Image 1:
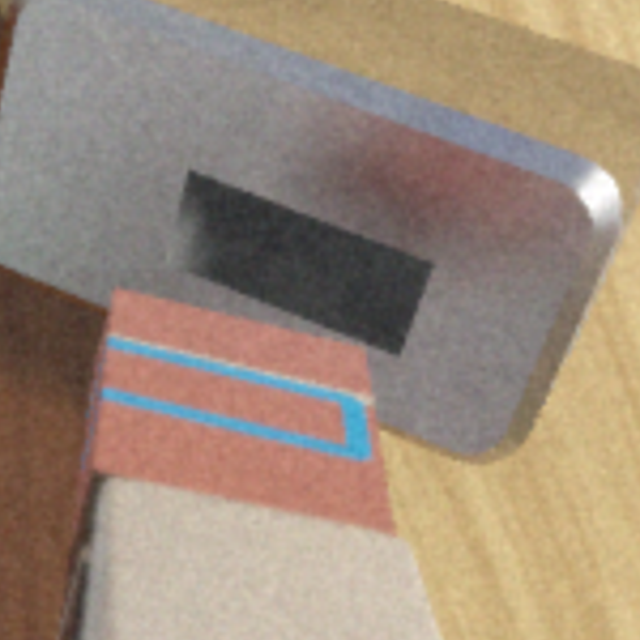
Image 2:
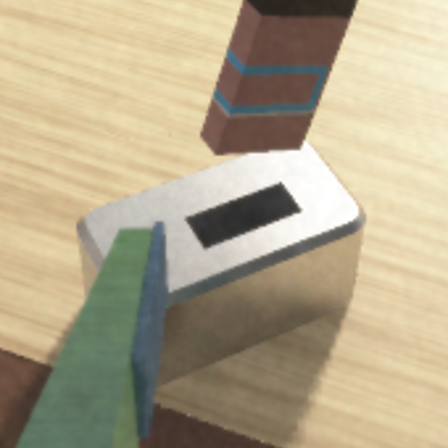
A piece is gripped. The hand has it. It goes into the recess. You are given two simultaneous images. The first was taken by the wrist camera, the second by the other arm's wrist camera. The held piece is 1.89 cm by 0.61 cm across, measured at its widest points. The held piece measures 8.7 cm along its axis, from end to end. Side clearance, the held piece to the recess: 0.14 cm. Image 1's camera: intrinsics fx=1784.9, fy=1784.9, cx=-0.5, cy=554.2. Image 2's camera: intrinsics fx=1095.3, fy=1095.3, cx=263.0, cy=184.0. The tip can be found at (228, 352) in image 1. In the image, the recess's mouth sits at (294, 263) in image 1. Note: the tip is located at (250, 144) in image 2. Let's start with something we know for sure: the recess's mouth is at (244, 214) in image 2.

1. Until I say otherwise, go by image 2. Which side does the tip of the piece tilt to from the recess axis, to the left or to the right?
Left

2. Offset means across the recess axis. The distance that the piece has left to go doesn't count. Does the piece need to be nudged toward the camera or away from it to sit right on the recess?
Toward it

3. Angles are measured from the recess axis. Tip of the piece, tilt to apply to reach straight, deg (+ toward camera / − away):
-14.4°

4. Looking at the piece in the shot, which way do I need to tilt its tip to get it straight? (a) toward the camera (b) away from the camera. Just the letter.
b
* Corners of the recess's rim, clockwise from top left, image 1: (188, 168), (434, 263), (399, 357), (163, 262)
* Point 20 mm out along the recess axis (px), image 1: (209, 358)
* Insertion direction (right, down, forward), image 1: [0.44, -0.48, 0.76]
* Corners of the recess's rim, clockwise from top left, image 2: (184, 217), (281, 181), (303, 211), (204, 249)
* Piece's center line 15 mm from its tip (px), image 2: (275, 74)
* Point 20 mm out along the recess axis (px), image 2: (247, 142)
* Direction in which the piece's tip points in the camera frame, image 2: [-0.29, 0.80, 0.52]
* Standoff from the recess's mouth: 18.8 mm
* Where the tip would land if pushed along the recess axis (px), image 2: (247, 211)
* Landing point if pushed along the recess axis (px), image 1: (306, 263)
